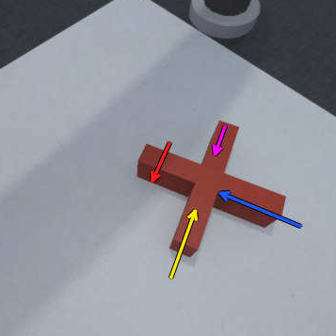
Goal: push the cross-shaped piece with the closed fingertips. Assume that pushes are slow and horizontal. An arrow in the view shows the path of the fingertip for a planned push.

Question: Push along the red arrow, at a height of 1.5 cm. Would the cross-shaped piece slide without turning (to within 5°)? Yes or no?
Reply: No

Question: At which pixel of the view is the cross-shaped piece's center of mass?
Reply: (205, 185)

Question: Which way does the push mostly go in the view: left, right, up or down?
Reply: down

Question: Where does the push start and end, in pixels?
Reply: From (169, 143) to (152, 180)
